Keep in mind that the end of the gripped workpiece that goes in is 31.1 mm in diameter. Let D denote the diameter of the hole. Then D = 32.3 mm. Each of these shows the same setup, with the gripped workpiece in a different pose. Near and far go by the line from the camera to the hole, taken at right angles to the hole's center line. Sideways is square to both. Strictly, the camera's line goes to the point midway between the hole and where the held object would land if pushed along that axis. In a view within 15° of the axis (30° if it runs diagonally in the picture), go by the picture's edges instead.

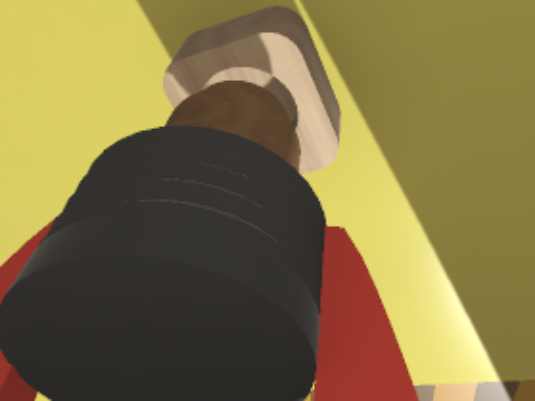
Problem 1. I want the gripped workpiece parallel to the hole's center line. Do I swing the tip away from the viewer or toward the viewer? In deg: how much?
1 deg away
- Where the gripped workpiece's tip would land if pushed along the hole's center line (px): x=247, y=106
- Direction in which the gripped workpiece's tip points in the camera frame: [-0.01, -0.64, 0.76]
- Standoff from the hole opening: 11.2 mm

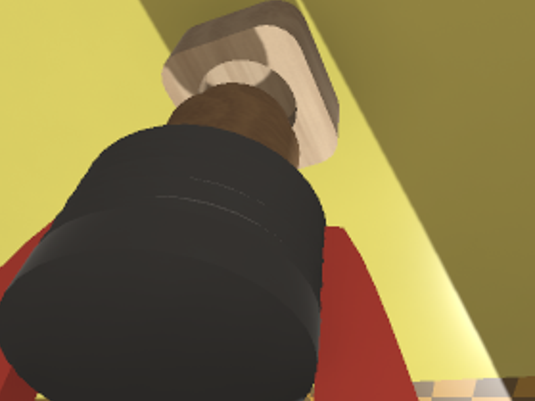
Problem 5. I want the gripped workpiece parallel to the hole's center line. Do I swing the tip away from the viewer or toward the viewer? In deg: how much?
0 deg
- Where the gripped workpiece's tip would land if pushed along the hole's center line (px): x=247, y=106
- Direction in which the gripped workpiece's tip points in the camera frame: [-0.02, -0.63, 0.78]
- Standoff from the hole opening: 12.7 mm

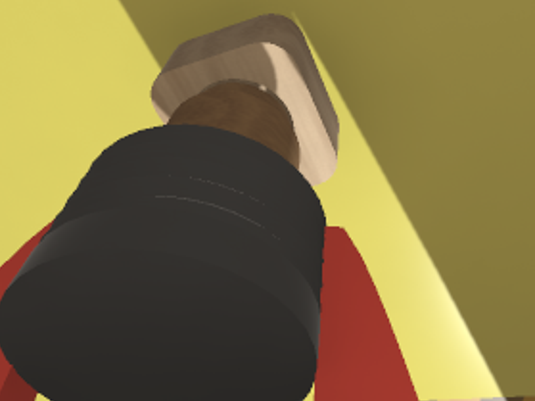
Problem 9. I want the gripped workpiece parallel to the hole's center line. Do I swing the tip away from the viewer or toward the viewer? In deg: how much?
0 deg
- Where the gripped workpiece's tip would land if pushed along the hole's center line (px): x=241, y=126
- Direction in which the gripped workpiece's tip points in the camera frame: [-0.01, -0.63, 0.78]
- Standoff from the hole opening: 0.2 mm

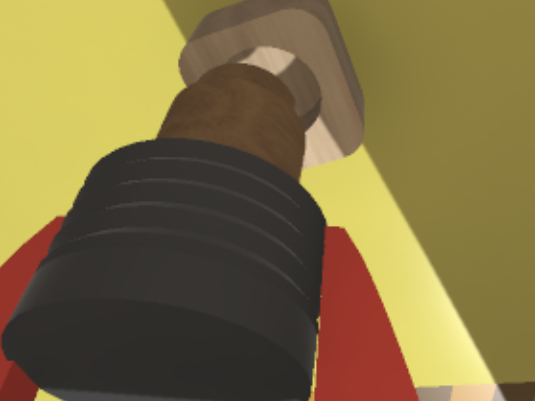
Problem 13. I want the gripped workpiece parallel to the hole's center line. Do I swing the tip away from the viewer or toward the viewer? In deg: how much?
10 deg away
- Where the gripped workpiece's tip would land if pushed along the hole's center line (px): x=250, y=96
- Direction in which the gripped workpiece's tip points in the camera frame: [0.04, -0.75, 0.66]
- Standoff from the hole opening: 5.4 mm
